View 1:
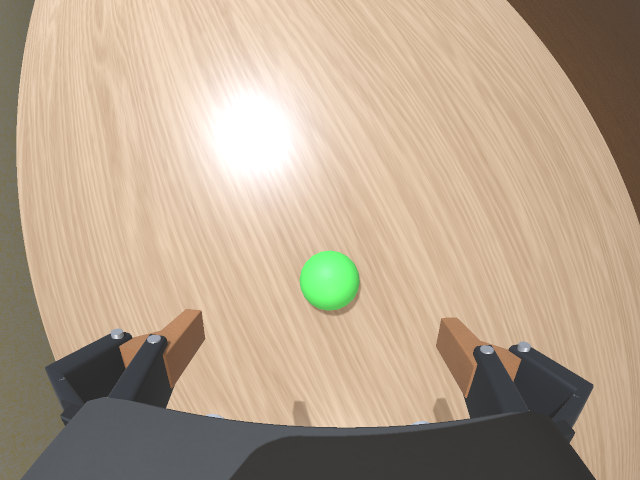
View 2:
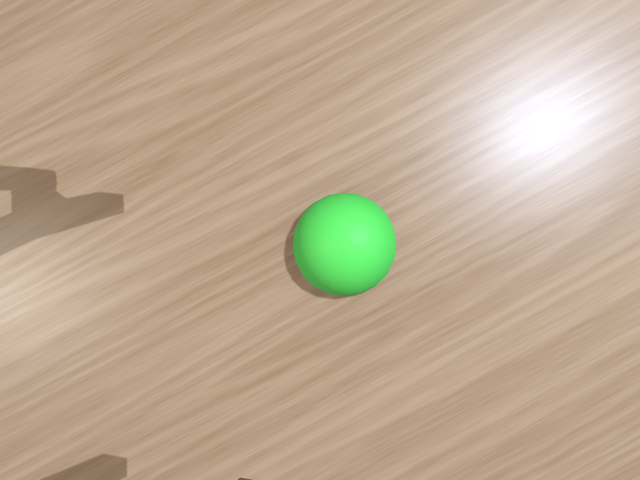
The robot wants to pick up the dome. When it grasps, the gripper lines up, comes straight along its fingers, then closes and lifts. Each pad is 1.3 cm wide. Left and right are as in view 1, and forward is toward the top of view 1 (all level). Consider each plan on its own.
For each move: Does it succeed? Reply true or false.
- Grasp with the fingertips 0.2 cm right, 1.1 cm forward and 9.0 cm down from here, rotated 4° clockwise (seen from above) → false
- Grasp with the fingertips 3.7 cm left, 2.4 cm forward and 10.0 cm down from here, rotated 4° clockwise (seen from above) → false
